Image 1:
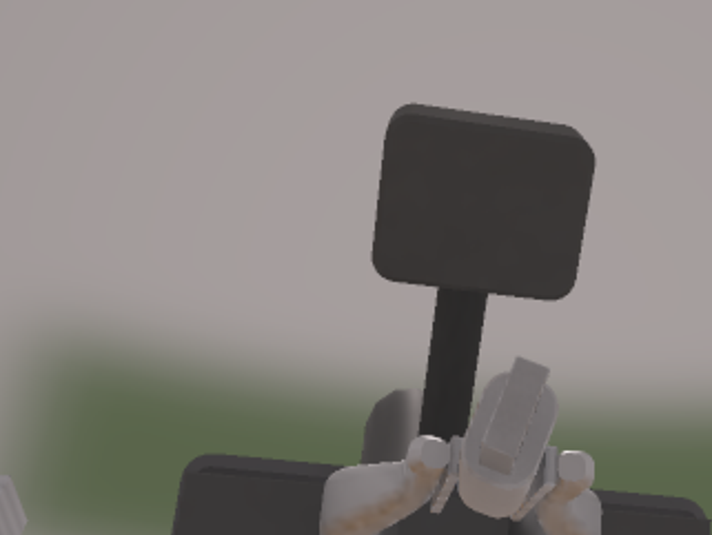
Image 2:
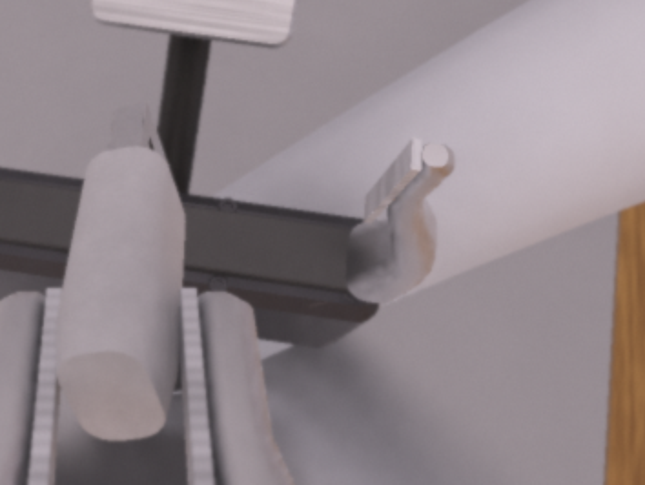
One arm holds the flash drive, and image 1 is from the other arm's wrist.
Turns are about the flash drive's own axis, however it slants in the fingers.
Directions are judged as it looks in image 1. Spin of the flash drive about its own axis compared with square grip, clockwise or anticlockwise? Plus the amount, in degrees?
Clockwise, 17°
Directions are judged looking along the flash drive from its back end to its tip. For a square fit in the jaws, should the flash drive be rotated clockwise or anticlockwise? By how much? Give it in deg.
Clockwise, 17°
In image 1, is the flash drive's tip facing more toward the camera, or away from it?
Toward
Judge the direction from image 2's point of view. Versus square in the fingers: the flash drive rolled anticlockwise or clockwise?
Anticlockwise
